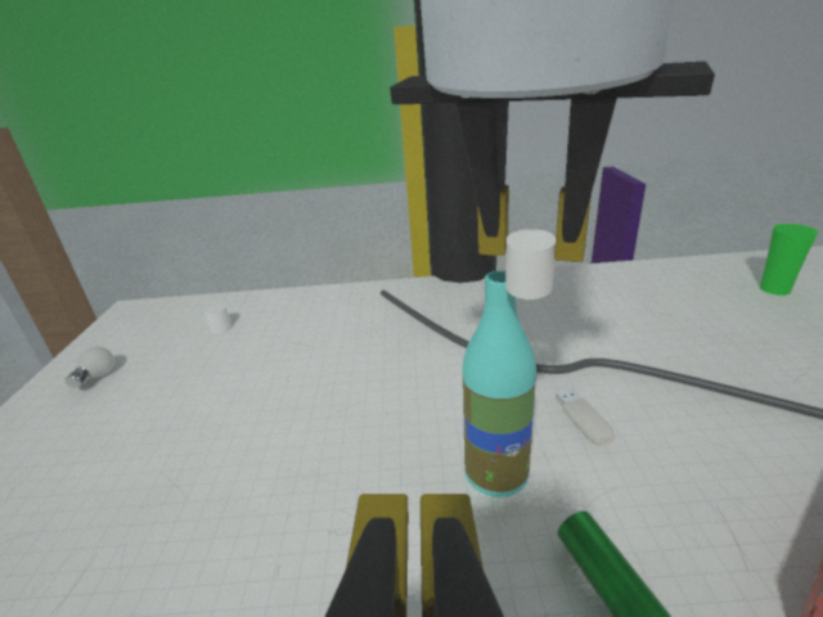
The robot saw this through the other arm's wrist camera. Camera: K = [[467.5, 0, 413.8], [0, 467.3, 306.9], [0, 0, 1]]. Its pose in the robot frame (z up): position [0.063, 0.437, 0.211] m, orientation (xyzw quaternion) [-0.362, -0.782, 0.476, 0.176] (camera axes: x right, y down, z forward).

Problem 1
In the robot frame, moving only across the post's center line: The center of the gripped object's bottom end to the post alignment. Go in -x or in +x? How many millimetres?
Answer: -x, 3.6 mm

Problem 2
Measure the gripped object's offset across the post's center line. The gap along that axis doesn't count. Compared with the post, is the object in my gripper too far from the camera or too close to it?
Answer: It's too close to the camera.

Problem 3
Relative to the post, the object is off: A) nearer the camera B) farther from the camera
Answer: A

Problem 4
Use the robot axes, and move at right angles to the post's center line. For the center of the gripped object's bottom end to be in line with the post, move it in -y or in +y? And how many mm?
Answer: -y, 16.0 mm

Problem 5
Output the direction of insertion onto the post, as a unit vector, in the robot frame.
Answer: [0.00, 0.00, -1.00]

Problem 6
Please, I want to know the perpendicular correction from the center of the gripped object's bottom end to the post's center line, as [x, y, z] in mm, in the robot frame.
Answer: [-3.6, -16.0, 0.0]

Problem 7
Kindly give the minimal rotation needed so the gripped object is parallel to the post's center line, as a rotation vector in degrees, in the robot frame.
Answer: [2, -5, 0]
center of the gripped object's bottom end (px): [528, 287]
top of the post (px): [500, 276]
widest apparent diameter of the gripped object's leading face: 46 px
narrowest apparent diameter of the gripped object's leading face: 24 px
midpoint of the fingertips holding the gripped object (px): [530, 253]
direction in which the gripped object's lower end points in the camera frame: [0.10, 0.82, 0.56]
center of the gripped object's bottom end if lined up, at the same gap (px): [500, 274]
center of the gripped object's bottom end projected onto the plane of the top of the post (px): [528, 289]
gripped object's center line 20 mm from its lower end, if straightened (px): [531, 241]
